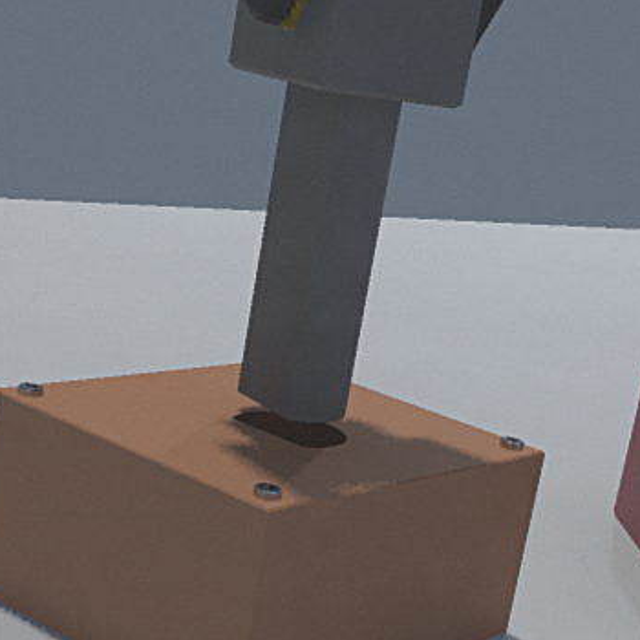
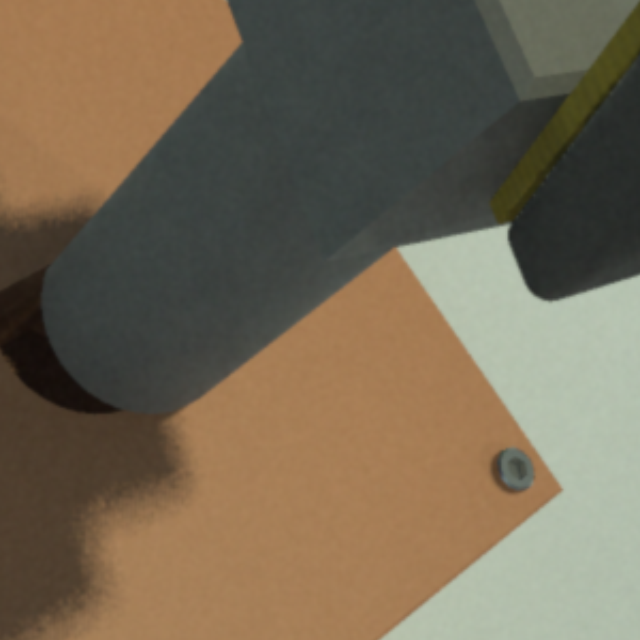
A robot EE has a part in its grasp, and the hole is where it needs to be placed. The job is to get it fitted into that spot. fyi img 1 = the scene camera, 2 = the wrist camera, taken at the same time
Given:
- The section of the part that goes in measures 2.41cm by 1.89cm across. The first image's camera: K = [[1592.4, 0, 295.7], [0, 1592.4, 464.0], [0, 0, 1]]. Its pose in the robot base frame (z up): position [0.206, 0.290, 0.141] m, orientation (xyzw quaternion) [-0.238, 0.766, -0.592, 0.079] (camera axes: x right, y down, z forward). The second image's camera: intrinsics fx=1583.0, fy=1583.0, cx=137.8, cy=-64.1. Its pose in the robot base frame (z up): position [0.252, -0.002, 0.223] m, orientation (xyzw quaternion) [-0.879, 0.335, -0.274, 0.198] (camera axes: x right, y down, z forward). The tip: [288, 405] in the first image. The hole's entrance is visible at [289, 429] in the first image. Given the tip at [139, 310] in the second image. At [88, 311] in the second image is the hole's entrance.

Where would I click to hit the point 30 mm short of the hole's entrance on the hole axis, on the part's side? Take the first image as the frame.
[312, 287]
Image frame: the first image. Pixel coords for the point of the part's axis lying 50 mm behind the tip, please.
[329, 167]
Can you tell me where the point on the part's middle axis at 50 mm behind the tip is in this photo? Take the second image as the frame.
[332, 125]
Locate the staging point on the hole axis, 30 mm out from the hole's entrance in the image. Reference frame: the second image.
[182, 209]
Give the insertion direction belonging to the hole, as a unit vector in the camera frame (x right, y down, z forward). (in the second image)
[-0.35, 0.53, 0.77]
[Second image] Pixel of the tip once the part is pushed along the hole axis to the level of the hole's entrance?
[128, 321]
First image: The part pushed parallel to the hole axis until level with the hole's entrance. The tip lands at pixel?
[285, 422]
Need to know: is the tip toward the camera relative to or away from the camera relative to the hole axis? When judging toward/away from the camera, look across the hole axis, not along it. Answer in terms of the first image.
away
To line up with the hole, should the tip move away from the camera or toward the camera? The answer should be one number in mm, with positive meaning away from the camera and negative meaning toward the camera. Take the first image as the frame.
-5.1
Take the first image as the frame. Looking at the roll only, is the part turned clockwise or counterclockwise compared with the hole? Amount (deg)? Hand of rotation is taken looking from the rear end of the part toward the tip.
clockwise, 16°
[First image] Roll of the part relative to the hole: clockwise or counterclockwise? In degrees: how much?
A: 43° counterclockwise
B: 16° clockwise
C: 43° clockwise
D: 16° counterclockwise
B
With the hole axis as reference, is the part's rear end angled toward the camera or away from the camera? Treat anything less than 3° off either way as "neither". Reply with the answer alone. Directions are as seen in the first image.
neither
